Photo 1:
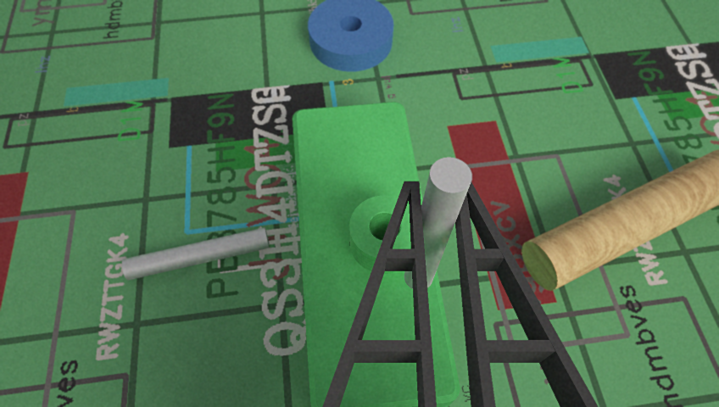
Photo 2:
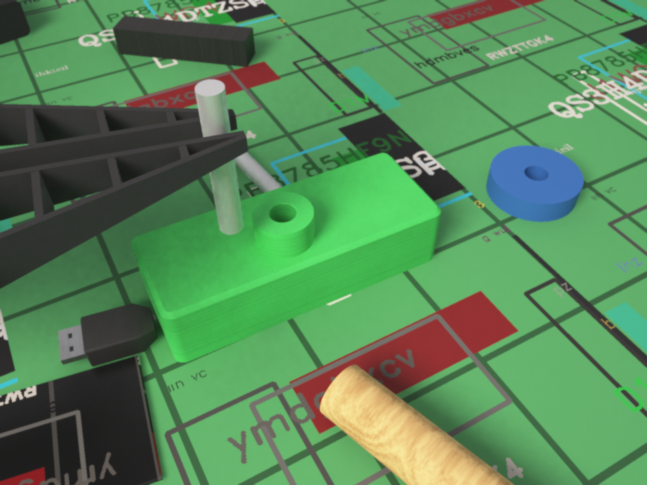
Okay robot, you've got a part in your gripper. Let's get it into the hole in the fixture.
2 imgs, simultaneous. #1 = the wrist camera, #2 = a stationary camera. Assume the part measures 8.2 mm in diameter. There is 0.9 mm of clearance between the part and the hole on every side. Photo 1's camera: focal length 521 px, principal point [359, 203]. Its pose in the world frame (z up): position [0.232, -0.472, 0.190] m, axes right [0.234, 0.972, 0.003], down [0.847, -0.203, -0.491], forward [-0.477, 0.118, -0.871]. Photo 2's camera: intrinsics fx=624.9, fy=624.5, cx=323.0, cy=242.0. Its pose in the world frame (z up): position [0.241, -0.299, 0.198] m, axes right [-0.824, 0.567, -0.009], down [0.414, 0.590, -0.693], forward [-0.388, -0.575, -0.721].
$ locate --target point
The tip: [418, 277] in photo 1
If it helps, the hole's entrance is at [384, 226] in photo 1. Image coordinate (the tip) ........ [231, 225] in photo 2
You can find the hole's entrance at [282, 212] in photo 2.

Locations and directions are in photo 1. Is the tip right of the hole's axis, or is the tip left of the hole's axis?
Right
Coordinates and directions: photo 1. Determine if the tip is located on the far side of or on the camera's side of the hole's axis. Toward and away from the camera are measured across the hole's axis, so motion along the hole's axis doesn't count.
Camera's side
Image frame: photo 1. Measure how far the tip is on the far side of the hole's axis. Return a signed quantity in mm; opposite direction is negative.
-18.7
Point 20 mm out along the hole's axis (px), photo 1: [388, 194]
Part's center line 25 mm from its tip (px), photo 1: [430, 239]
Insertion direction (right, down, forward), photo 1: [0.00, 0.49, 0.87]
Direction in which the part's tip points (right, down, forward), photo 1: [-0.02, 0.49, 0.87]
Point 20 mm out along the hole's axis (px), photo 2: [279, 170]
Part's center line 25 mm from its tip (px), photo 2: [222, 169]
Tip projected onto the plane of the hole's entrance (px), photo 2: [234, 243]
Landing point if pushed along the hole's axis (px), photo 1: [415, 287]
